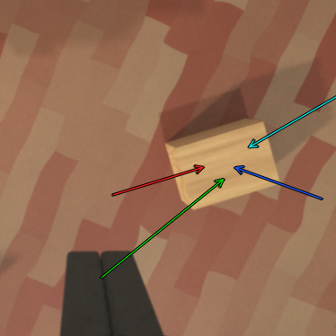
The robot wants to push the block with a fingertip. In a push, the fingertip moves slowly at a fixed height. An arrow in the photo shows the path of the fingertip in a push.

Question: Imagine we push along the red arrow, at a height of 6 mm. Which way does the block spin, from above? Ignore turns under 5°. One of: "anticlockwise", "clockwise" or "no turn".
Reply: no turn
